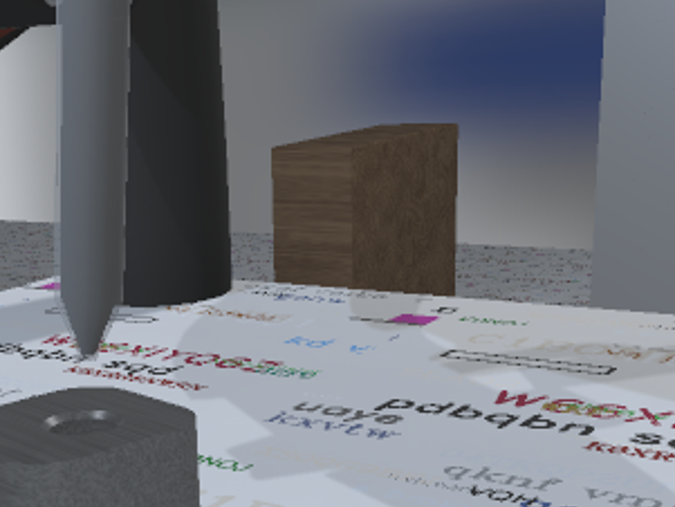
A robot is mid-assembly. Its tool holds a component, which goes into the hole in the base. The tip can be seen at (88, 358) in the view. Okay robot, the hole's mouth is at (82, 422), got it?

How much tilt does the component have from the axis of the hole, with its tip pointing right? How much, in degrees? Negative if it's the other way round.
-5
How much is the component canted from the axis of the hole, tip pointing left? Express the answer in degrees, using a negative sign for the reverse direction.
+5
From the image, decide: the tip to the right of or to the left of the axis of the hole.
Right
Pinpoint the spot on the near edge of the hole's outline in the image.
(83, 432)
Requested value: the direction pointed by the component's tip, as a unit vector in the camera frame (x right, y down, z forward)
[-0.01, 0.93, 0.38]
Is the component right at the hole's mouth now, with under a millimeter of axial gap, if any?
No
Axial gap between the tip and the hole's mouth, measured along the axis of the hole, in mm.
10.8 mm
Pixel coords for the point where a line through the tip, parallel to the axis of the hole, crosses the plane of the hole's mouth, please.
(92, 422)
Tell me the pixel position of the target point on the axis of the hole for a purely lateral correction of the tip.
(78, 358)
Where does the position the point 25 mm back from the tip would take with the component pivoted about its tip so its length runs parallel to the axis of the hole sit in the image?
(77, 202)
